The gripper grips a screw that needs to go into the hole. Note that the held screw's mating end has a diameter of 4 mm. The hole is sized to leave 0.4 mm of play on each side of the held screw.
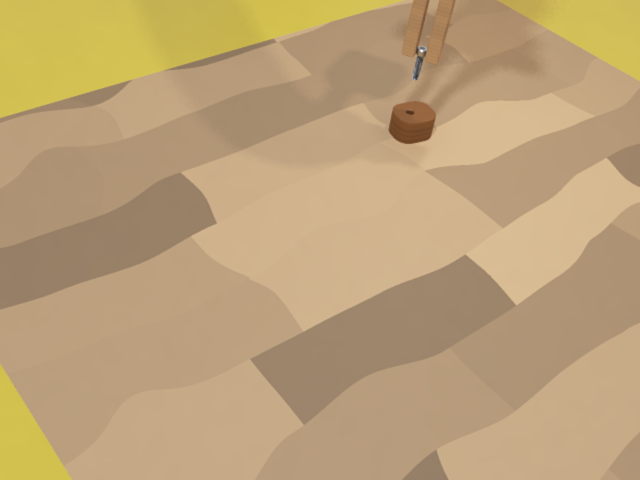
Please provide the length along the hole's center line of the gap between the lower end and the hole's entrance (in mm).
22 mm
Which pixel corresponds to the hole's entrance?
(410, 111)
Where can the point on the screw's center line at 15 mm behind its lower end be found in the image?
(420, 55)
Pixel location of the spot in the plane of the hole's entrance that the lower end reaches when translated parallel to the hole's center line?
(407, 110)
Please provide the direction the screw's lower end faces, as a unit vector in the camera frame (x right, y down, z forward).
[-0.15, 0.74, 0.66]
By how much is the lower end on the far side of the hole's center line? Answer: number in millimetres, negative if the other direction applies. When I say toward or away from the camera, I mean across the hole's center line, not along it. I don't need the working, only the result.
1
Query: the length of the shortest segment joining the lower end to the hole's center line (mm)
2 mm
